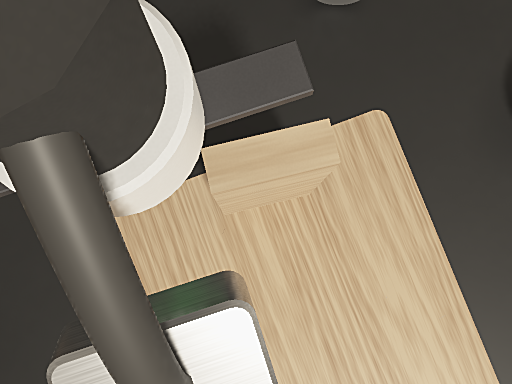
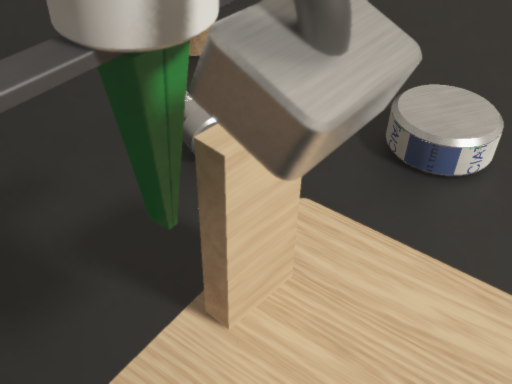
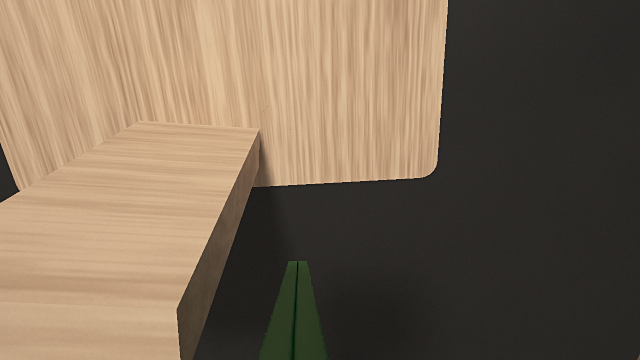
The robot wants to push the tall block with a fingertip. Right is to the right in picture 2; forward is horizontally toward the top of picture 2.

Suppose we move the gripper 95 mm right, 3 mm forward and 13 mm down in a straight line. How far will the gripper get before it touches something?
About 21 mm
